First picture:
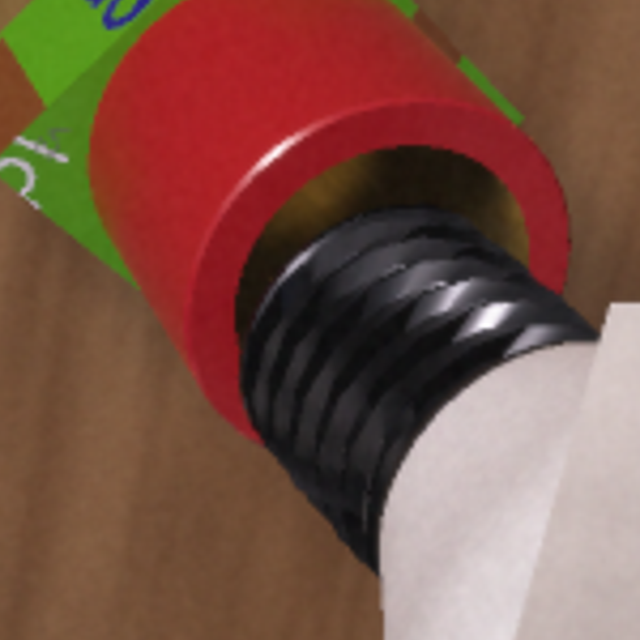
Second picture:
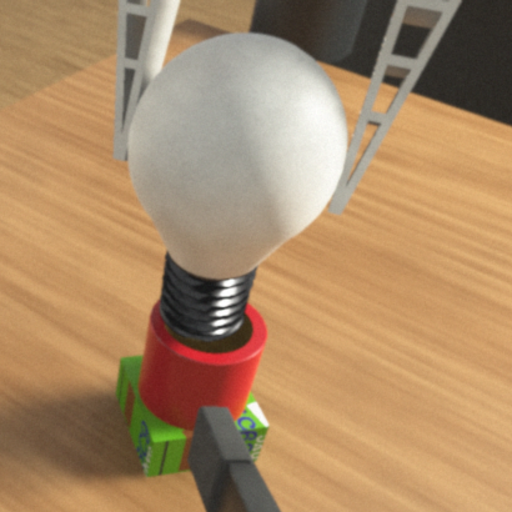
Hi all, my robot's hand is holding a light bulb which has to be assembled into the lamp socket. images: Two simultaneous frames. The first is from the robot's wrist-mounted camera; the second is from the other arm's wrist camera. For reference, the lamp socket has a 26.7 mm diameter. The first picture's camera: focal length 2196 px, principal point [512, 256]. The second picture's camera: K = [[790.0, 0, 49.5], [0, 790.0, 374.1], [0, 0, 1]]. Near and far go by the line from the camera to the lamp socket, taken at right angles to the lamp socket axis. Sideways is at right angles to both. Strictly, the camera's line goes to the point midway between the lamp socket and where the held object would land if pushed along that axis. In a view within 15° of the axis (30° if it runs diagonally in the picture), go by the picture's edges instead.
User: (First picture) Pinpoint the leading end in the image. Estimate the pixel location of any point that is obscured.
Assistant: [370, 336]
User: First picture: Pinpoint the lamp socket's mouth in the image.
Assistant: [385, 288]
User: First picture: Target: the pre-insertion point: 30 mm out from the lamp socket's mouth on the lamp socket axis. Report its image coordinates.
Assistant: [539, 484]
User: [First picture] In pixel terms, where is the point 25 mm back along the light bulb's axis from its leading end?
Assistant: [525, 489]
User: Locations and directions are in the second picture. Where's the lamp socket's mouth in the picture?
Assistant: [208, 323]
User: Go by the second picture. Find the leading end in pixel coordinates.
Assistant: [200, 312]
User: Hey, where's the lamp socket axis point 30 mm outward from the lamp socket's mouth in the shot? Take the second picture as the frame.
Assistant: [228, 239]
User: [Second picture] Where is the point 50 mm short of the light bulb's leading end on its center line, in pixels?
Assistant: [229, 173]
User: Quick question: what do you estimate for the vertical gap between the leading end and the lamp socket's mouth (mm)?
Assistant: 1.4 mm
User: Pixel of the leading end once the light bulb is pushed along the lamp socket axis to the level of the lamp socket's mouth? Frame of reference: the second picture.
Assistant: [199, 315]
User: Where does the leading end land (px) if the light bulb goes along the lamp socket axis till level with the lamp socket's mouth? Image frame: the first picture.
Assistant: [364, 327]
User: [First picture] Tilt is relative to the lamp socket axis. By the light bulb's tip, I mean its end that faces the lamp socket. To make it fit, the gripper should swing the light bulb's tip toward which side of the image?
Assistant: Right
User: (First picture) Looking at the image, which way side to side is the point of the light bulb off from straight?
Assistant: Left
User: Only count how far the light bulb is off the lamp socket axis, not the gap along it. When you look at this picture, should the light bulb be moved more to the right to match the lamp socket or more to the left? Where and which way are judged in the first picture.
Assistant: right
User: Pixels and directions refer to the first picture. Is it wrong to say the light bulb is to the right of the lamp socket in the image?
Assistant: Yes
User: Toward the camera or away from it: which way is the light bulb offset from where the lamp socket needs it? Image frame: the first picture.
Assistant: Away
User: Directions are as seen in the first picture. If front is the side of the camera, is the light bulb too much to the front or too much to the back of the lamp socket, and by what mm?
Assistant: Too much to the back, 1.9 mm.
